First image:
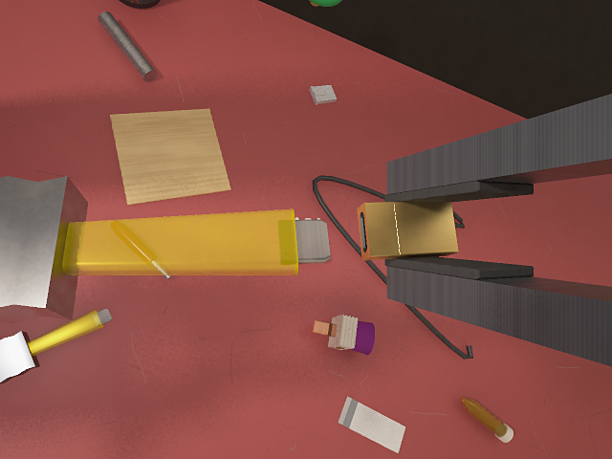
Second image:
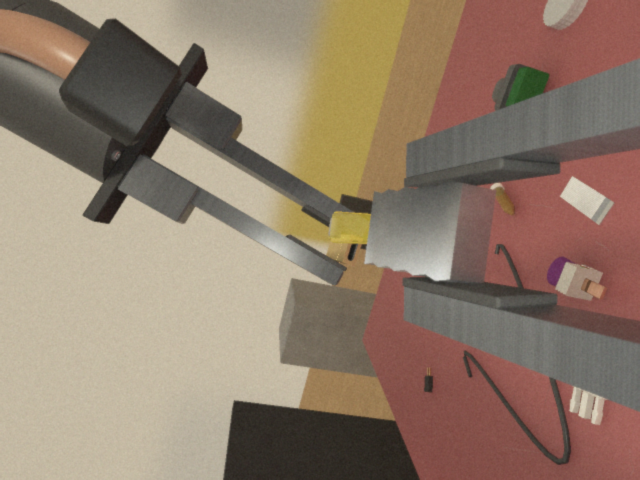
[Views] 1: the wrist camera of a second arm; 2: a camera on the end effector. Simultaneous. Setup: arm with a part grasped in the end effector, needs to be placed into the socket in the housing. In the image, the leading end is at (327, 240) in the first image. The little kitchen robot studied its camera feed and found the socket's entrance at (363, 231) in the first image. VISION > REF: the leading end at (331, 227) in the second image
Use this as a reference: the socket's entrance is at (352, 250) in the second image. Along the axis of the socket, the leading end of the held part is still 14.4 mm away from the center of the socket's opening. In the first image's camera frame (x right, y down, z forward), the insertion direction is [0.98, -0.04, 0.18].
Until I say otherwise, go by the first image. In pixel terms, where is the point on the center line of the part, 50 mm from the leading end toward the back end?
(55, 248)
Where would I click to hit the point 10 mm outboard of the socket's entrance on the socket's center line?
(325, 233)
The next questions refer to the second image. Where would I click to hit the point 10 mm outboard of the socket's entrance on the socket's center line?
(361, 251)
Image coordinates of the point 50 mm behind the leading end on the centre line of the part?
(387, 229)
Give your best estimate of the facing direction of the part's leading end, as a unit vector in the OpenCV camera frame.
[-0.34, -0.05, 0.94]
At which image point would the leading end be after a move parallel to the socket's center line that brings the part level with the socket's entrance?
(320, 226)
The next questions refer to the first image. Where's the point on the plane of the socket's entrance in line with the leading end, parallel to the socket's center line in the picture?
(394, 237)
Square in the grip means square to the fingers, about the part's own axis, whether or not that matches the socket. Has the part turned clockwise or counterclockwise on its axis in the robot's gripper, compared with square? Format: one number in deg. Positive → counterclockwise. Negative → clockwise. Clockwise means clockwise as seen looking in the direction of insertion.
-7
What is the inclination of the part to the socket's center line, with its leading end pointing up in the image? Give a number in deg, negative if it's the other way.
-1
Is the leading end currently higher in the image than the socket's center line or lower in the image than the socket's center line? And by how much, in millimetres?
lower, 1.7 mm
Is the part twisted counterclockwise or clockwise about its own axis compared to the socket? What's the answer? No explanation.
counterclockwise
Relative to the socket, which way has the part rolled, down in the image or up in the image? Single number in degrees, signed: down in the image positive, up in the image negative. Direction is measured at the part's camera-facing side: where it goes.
-11
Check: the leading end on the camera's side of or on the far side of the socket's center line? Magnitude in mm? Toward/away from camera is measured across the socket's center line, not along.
camera's side, 20.4 mm
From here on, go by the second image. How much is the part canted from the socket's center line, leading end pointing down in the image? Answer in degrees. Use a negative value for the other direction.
-1
